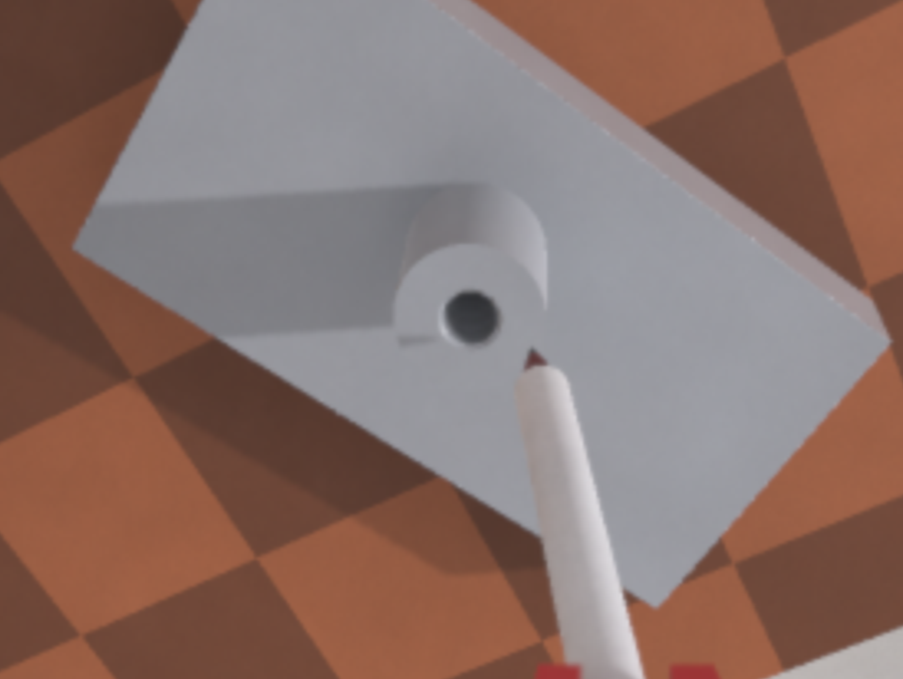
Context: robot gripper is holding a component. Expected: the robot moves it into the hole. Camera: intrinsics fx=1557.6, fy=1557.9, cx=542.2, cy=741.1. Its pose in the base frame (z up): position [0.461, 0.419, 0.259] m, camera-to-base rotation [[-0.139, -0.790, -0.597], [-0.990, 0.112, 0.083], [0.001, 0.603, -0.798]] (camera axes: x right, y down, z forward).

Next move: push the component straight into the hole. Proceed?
Not yet. Swing the component's back end 6° left, pivoting on its leading end. Shift the component 9 mm left and 1 mm towards the camera. Then push it straight in.
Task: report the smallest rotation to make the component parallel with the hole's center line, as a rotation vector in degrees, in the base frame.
[-5, 2, 0]
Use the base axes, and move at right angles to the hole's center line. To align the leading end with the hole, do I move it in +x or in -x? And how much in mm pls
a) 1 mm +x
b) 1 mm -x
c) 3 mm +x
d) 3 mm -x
c
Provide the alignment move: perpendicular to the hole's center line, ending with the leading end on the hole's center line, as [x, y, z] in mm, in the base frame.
[3.1, 8.5, 0.0]
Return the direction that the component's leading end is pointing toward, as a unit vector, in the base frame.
[0.04, 0.10, -0.99]
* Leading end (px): (532, 350)
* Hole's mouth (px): (470, 319)
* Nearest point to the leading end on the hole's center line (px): (468, 337)
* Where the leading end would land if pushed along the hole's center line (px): (532, 332)
